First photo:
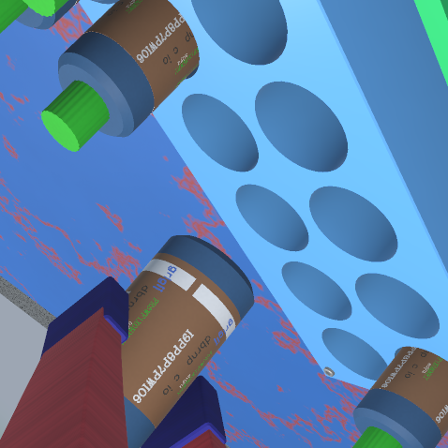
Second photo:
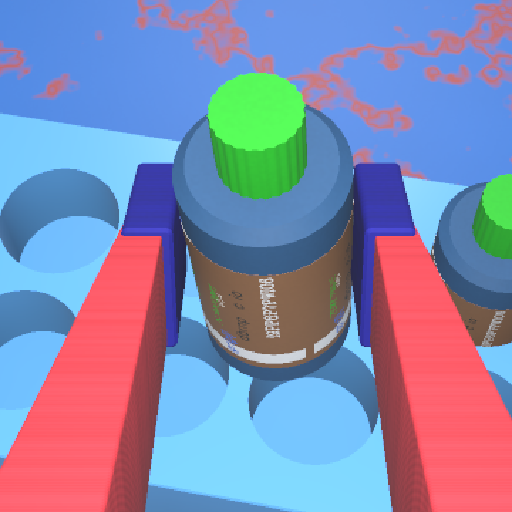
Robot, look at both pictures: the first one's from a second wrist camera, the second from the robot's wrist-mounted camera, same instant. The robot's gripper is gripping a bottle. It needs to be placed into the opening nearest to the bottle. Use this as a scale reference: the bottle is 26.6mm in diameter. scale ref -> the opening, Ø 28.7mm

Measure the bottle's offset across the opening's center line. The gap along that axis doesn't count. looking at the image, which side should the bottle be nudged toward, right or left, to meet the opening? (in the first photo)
left
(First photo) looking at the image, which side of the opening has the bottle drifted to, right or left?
right
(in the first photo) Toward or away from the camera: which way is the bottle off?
Away from the camera
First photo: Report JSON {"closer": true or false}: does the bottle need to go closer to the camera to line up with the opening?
{"closer": true}
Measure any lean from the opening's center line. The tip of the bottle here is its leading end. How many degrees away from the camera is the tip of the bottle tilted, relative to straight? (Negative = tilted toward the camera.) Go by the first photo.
-3°
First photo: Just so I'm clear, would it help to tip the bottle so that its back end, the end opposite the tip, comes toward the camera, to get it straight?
Yes
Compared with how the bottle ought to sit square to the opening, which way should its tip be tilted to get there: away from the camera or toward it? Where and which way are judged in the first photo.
Away from the camera
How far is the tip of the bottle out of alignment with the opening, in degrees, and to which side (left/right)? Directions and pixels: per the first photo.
2 degrees, left
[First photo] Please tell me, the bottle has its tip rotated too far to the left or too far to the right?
Too far to the left.
